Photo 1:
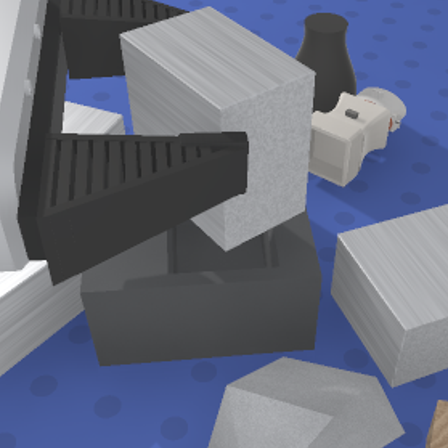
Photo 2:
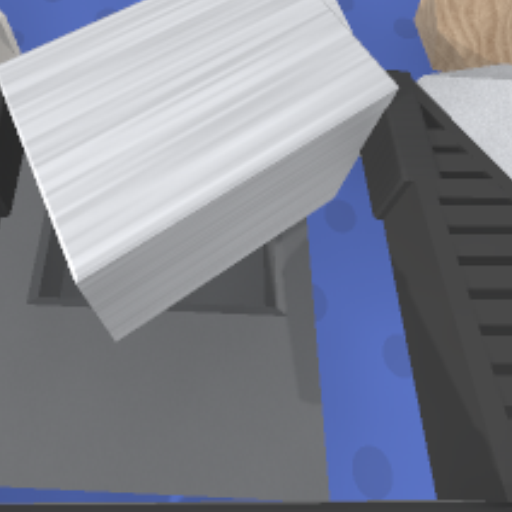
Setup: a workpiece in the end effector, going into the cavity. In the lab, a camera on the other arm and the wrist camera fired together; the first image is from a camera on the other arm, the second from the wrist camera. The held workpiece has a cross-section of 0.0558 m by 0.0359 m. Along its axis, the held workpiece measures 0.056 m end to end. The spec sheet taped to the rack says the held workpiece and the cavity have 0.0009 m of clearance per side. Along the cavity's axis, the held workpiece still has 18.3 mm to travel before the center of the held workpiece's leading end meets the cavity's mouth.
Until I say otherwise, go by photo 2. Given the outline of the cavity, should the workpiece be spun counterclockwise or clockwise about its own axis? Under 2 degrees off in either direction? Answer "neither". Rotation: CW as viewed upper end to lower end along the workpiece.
Clockwise
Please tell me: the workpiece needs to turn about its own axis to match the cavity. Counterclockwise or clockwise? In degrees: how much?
Clockwise, 32 degrees
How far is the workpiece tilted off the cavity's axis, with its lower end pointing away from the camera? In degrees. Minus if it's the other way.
0
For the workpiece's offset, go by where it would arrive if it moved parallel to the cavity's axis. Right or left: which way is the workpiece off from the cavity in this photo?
It's off to the right.
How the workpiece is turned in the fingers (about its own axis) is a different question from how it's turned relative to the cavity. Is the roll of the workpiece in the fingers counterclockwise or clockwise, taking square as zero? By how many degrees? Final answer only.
Counterclockwise, 30 degrees
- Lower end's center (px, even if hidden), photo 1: (220, 192)
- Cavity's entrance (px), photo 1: (219, 216)
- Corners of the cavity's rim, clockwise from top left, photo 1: (170, 175), (258, 171), (273, 263), (173, 269)
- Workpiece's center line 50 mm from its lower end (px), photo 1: (215, 68)
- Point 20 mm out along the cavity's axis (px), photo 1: (217, 176)
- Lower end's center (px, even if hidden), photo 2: (192, 191)
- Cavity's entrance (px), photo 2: (163, 216)
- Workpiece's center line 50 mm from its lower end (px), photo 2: (194, 92)
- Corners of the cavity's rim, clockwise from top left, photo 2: (66, 141), (270, 149), (278, 306), (36, 295)
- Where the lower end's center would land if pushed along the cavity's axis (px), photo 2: (192, 214)
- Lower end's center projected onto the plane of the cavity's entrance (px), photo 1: (221, 228)
